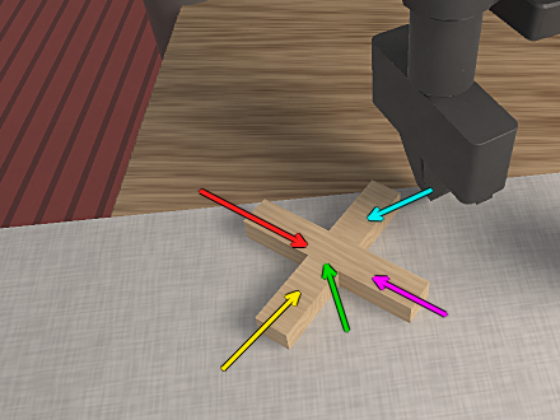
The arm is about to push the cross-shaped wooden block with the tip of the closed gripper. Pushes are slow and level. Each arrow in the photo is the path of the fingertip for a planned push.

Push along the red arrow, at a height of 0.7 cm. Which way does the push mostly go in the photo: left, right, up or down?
right

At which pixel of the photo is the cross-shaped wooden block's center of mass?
[334, 258]

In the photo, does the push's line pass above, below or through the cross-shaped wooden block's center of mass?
Through it

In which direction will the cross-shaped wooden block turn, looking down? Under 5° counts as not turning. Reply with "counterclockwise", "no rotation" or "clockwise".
no rotation
